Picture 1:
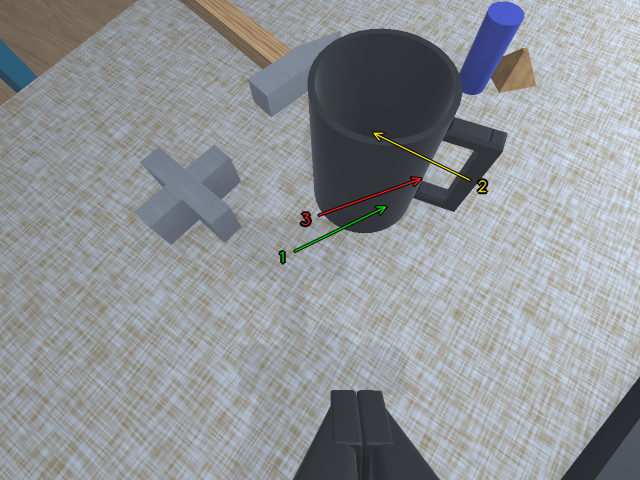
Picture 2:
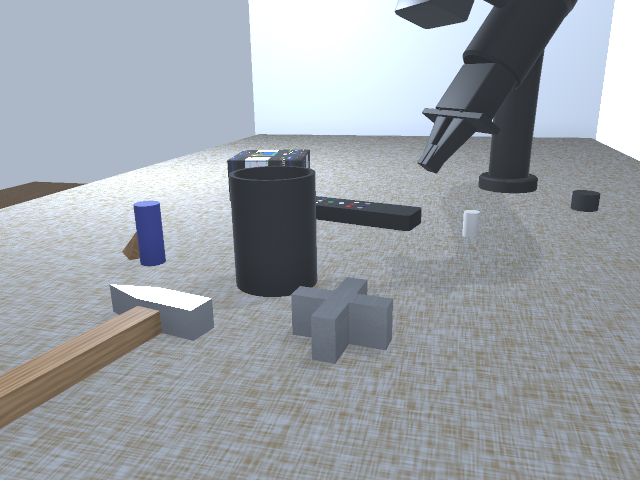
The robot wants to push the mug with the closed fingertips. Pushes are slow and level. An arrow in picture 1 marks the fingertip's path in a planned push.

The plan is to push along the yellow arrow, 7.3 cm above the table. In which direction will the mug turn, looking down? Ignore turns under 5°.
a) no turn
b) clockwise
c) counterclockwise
b
